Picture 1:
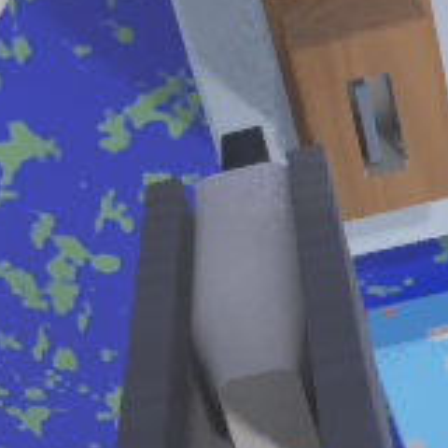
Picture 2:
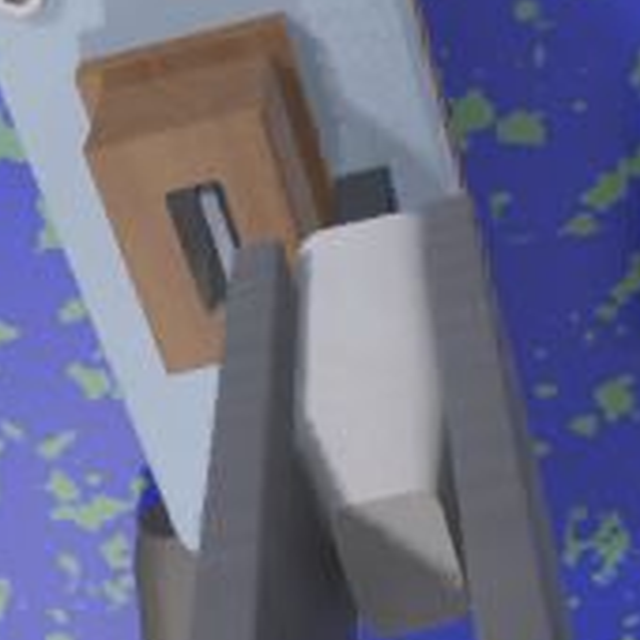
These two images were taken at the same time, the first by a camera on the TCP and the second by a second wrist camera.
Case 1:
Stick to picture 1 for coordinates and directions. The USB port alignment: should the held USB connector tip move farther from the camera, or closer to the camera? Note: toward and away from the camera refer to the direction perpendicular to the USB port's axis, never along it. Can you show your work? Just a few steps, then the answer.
Picture 1: leading end at (254, 176), USB port at (377, 126)
Picture 2: leading end at (378, 233), USB port at (212, 249)
Let g be the gap along the axis, d the offset away from picture 1's camera, and s the offset to the right in picture 1
s ≈ -14.5 mm
In picture 1 it looks 1.5 mm out along the axis: 0.45 g + 0.89 d + 0.11 s = 1.5
In picture 2 it looks -3.0 mm out along the axis: 0.48 g - 0.83 d + 0.29 s = -3.0
Solving: g = 4.5 mm, d = 1.2 mm
Final answer: Closer

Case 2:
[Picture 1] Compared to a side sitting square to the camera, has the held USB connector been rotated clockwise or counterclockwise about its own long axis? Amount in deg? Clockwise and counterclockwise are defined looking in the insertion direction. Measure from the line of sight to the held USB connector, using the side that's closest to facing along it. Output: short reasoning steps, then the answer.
Across its leading end, its midline runs from (234, 180) to (274, 171)
Square to the camera, that would run from (234, 177) to (274, 174)
So it's rolled about 11° counterclockwise
Final answer: Counterclockwise, 11°

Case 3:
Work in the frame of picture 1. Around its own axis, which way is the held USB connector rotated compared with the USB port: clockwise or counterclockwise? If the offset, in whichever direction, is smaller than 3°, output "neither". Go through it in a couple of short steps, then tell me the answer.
Across its leading end, its midline runs from (234, 180) to (274, 171)
Matched to the USB port, that would run from (234, 180) to (274, 171)
So it's rolled about 0°
Final answer: neither
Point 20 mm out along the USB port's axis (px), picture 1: (403, 215)
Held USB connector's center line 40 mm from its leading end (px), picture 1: (270, 415)
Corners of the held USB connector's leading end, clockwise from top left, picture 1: (220, 133), (261, 123), (286, 217), (248, 226)
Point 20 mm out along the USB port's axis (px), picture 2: (196, 379)
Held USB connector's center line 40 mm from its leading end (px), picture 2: (399, 554)
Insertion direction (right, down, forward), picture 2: [-0.03, -0.45, 0.89]
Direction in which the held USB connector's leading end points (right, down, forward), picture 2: [-0.03, -0.45, 0.89]
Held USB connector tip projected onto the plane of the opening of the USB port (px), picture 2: (376, 208)
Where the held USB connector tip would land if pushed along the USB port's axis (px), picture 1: (253, 157)
